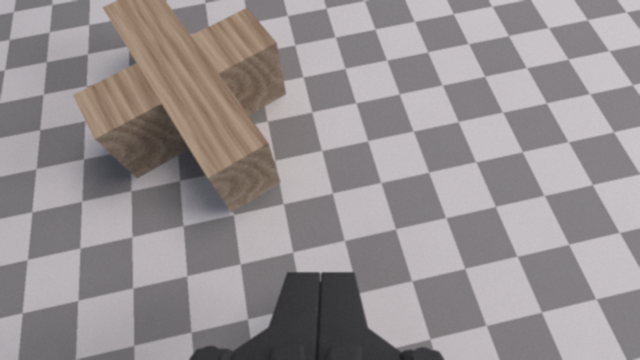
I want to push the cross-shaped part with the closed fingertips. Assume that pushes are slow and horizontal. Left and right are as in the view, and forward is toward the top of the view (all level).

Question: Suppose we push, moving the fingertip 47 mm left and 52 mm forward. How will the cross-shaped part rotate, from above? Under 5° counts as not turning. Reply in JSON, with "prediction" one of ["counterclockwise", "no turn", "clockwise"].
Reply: {"prediction": "clockwise"}
